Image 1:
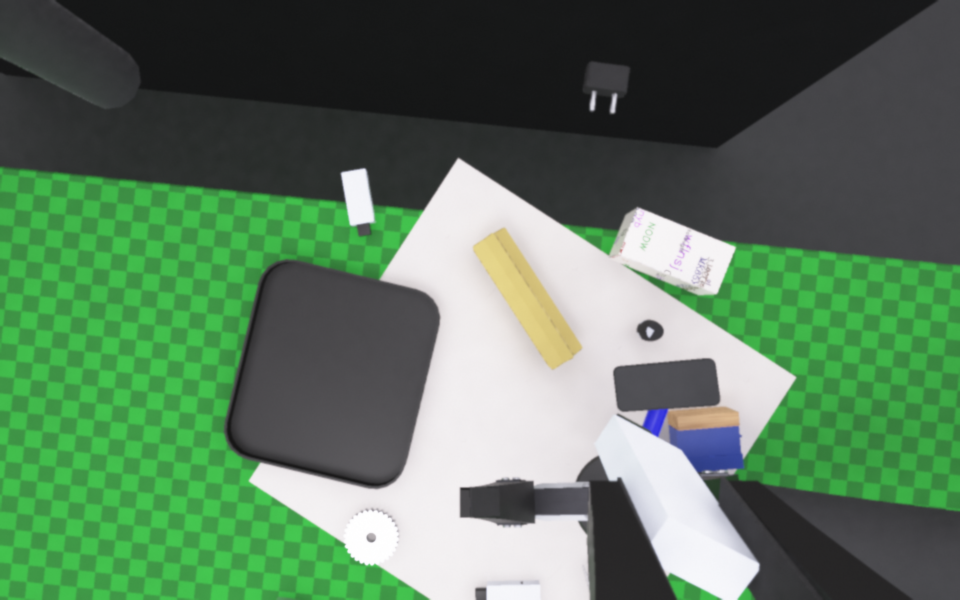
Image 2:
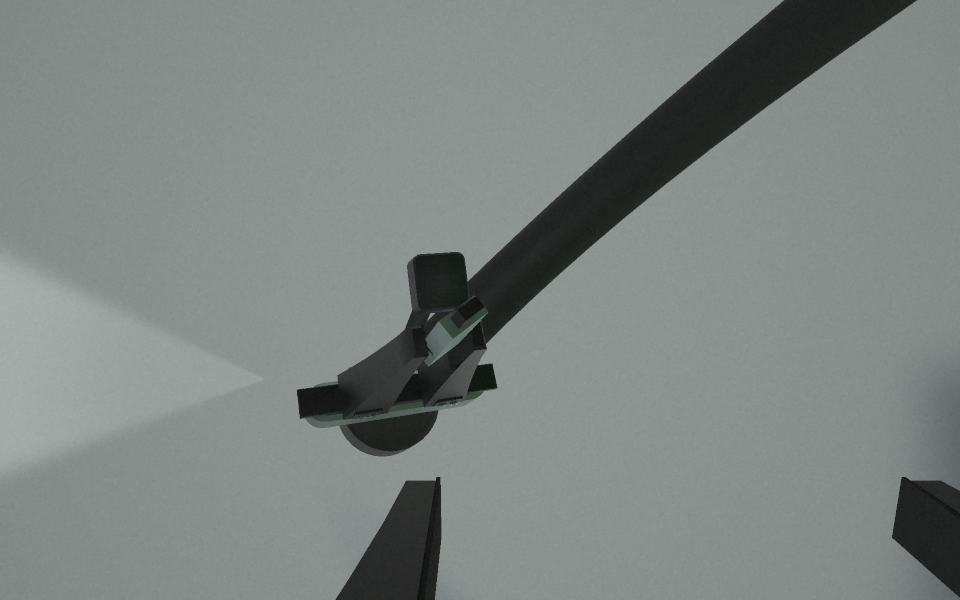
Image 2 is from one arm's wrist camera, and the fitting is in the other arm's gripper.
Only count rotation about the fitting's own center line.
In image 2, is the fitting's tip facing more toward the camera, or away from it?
toward
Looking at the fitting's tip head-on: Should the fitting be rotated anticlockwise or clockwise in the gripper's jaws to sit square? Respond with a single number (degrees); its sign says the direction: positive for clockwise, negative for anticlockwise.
29
